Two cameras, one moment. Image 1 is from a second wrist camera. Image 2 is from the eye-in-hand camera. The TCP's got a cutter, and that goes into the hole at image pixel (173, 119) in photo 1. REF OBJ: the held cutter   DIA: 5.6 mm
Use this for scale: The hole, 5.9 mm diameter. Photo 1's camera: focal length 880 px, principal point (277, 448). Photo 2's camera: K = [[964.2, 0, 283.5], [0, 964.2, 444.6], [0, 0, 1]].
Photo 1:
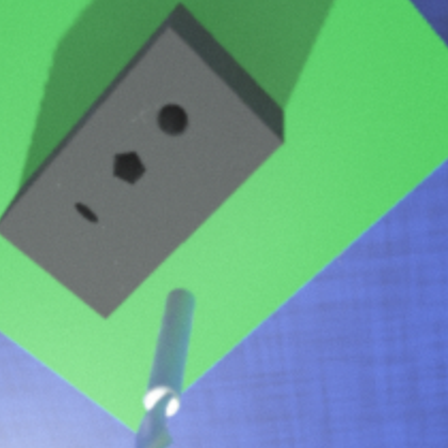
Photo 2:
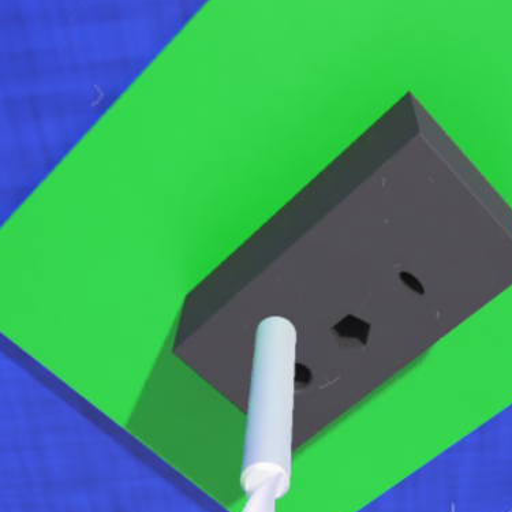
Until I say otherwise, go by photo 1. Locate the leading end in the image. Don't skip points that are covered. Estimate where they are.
(181, 299)

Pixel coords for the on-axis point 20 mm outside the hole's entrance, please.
(162, 152)

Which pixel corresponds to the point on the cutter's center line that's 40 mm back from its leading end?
(158, 420)

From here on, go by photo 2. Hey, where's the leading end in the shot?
(276, 332)

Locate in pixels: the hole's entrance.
(294, 378)

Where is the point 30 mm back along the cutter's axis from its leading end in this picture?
(266, 457)

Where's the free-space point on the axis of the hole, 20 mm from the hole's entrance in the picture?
(292, 442)

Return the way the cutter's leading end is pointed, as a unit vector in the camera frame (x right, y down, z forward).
[0.03, -0.59, 0.81]

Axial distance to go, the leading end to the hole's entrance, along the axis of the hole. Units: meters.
0.028 m

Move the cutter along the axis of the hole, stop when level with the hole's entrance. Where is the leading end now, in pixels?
(282, 249)

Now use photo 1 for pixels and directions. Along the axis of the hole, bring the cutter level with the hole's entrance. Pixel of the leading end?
(192, 239)

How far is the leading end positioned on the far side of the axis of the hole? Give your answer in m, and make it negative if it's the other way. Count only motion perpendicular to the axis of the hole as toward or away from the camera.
0.024

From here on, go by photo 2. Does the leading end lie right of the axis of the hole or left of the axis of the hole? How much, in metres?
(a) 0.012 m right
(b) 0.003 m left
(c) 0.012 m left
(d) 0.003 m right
b
